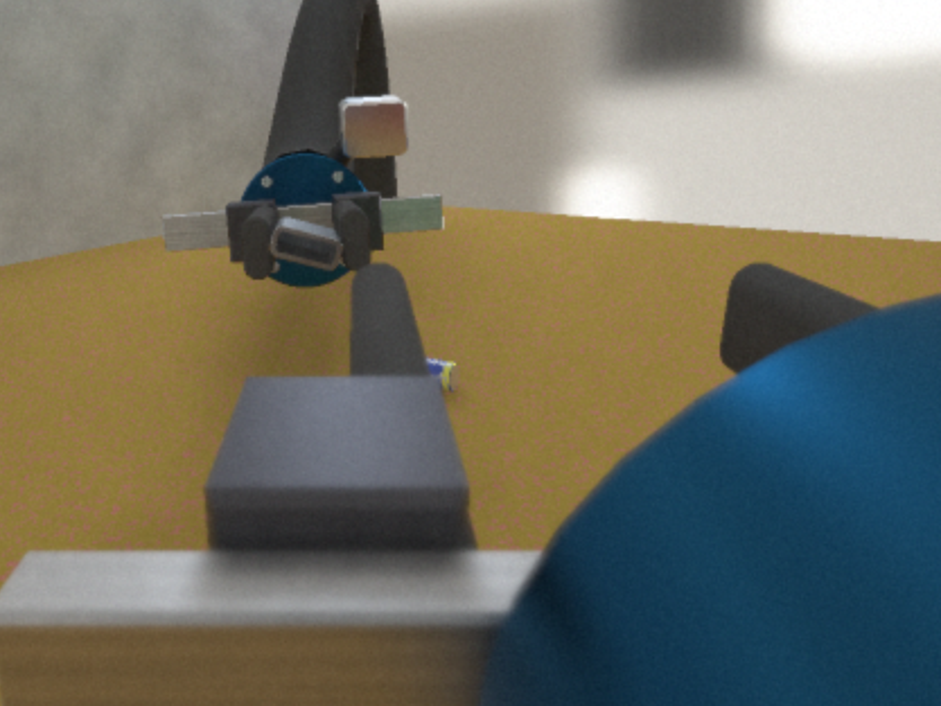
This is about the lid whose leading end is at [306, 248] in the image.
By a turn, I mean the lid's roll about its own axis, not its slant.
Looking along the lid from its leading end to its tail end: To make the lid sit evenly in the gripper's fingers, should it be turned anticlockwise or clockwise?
anticlockwise
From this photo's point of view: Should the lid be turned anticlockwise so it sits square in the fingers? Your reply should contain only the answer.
yes
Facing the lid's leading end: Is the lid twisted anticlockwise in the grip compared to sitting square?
no
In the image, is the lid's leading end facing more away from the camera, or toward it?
toward
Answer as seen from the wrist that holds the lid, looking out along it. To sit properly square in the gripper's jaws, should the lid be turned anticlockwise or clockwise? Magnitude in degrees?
clockwise, 19°
